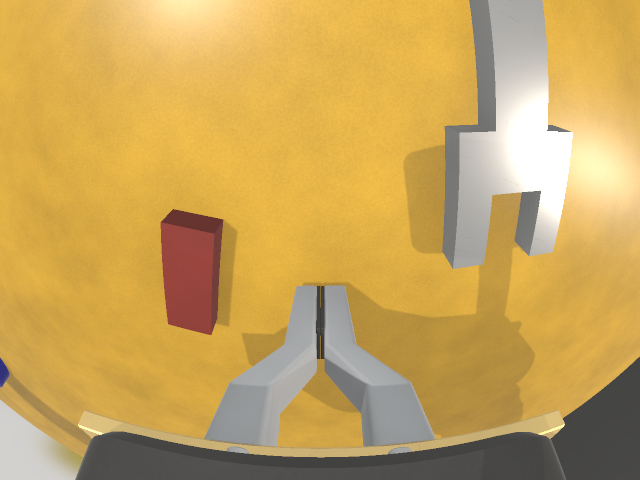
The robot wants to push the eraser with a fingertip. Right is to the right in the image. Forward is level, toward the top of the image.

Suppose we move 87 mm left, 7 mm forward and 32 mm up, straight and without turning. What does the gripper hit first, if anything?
Nothing

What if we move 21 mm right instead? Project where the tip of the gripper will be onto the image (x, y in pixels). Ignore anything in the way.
[374, 301]

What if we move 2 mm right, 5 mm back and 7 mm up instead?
[325, 322]
